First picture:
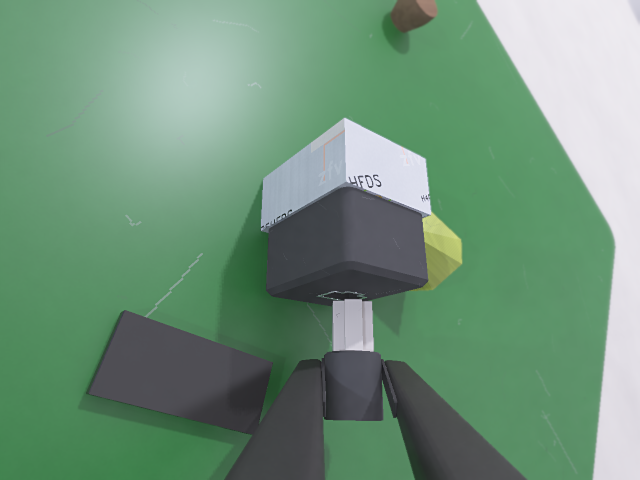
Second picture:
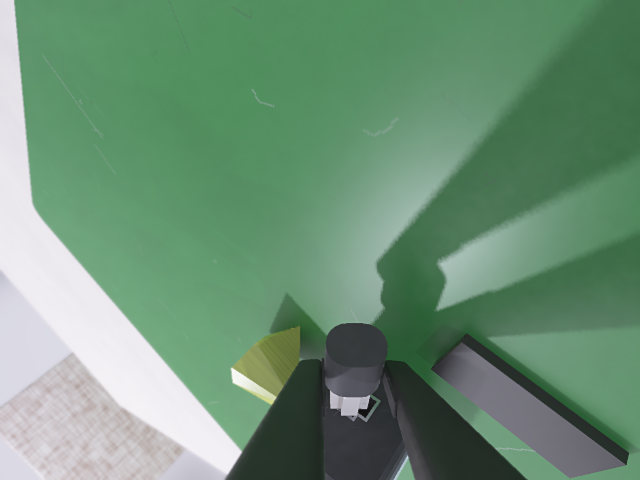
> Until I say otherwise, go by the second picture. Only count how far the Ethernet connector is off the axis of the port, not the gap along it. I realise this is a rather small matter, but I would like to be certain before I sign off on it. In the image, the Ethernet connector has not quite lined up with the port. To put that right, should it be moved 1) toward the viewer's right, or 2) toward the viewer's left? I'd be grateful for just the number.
1
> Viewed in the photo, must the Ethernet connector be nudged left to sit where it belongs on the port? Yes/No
No
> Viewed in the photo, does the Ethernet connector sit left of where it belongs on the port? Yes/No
Yes
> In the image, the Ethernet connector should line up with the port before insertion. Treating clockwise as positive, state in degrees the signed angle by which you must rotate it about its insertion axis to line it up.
+37°
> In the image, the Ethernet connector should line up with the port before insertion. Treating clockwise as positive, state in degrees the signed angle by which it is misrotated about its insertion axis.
-37°
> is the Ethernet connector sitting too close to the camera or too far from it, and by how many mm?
too close to the camera, 1.5 mm
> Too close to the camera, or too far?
Too close.
